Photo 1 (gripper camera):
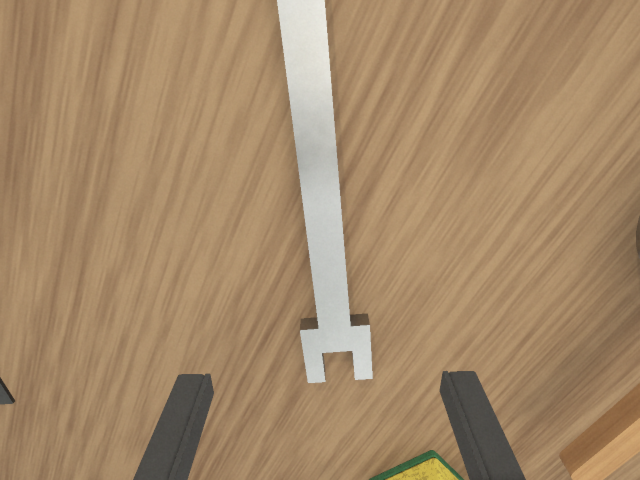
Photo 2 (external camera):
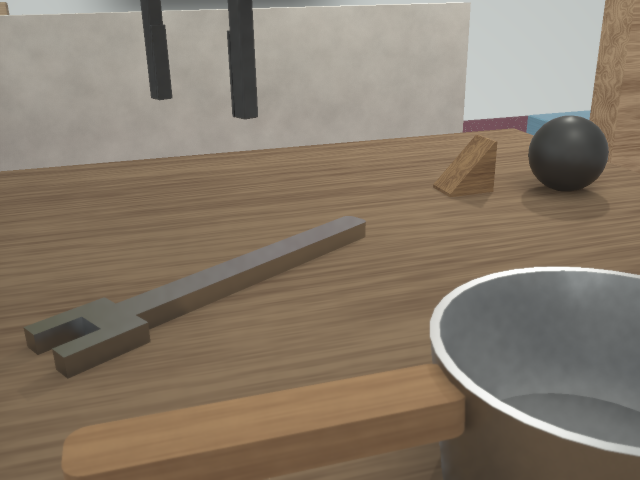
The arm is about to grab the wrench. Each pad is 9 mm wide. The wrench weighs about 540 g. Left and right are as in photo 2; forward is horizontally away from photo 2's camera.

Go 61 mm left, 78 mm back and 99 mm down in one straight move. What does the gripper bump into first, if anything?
Nothing
